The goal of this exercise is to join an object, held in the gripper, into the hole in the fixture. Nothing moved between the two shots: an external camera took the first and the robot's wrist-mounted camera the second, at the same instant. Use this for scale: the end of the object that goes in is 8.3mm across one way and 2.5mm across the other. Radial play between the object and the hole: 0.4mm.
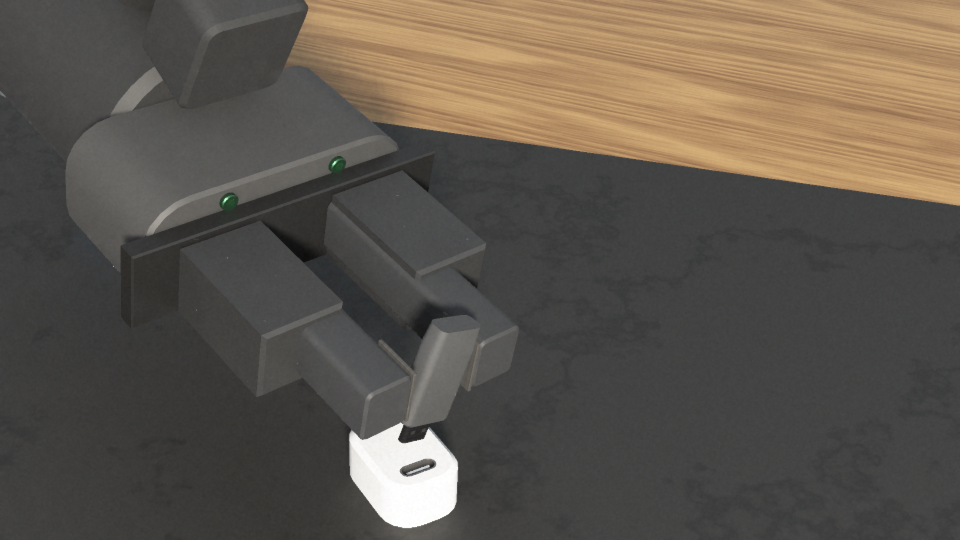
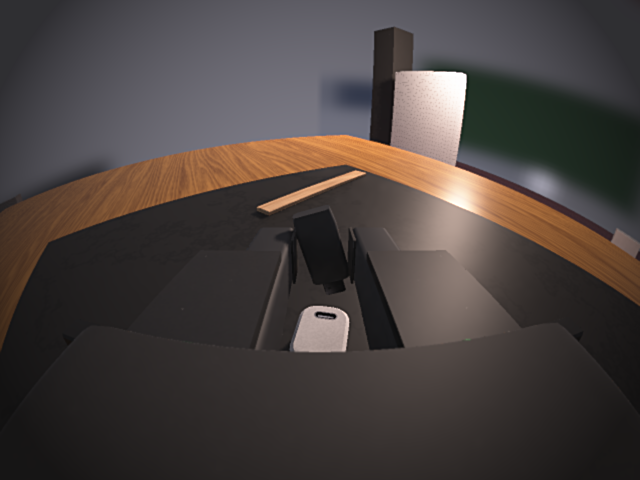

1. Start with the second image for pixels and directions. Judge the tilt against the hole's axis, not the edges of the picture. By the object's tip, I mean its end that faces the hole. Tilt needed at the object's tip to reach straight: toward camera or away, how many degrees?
Away, 5°

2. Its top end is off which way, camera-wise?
Away from the camera.

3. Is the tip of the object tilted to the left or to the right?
The tip is tilted to the right.

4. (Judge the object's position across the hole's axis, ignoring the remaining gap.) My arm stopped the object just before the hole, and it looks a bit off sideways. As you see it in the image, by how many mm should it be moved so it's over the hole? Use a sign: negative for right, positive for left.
+3.6 mm

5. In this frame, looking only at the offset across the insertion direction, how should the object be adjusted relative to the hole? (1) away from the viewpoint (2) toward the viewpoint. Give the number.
2

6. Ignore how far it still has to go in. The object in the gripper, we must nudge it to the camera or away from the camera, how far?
To the camera, 1.8 mm.

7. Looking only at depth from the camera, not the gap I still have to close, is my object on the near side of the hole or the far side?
It's on the far side.

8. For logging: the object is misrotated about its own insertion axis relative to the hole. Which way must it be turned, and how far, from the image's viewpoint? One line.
clockwise 10 degrees

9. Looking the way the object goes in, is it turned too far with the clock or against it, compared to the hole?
Against it
